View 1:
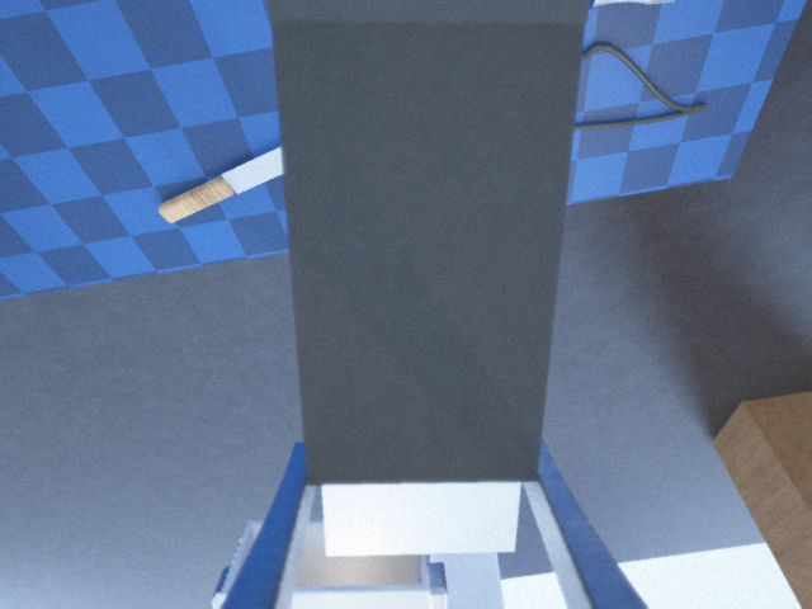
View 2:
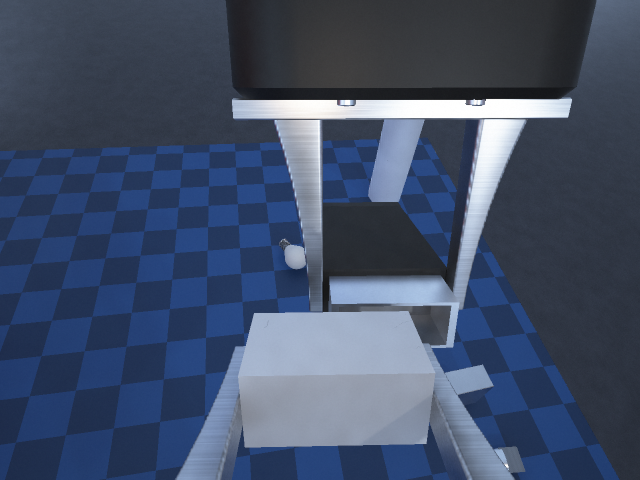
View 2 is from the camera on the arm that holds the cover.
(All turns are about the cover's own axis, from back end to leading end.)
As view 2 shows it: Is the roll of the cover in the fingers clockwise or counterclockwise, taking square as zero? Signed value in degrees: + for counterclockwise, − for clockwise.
0.0
